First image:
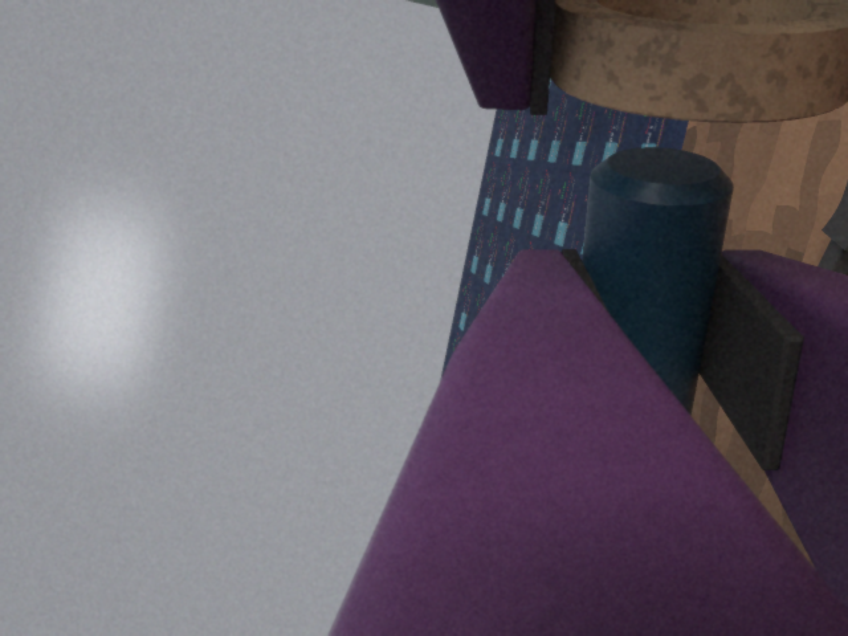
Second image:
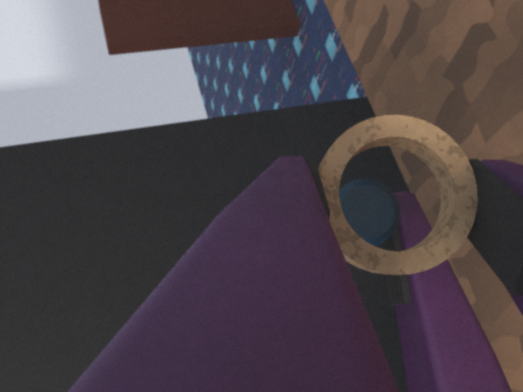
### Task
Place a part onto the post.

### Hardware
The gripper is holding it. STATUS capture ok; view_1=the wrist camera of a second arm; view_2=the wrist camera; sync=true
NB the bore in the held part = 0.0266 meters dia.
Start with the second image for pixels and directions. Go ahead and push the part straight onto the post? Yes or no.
Yes. It's lined up and straight, so guide it straight on.
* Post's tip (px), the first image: (662, 164)
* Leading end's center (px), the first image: (694, 80)
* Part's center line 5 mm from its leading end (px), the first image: (700, 40)
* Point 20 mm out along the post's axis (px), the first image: (685, 6)
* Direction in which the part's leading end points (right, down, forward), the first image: [0.00, 0.87, 0.49]
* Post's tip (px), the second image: (367, 211)
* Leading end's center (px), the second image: (386, 198)
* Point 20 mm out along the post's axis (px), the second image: (385, 202)
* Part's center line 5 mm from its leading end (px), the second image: (392, 195)
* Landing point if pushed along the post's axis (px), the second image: (377, 203)
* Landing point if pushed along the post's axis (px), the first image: (682, 160)
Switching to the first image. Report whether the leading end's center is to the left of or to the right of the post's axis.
Right
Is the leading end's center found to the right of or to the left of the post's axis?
Right
